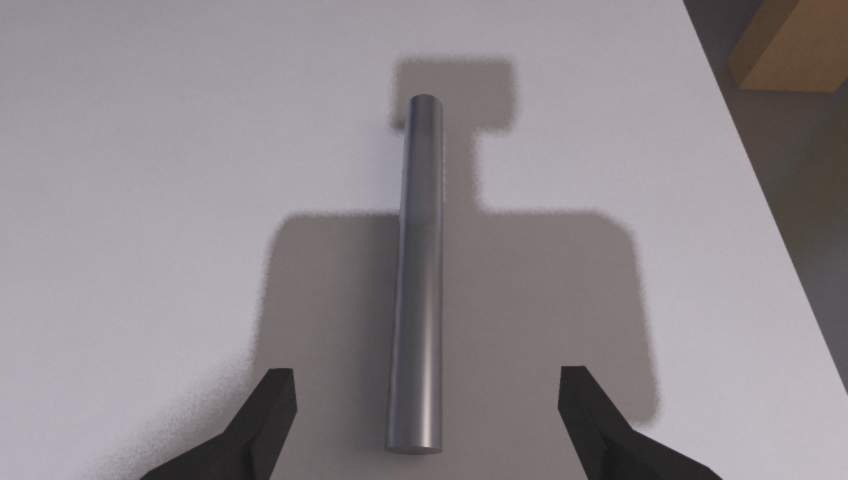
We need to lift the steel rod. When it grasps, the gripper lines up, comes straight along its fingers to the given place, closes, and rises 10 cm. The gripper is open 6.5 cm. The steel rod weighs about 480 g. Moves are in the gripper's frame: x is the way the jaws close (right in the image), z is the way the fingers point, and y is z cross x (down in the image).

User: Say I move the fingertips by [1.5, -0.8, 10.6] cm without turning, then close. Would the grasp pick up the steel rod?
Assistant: Yes
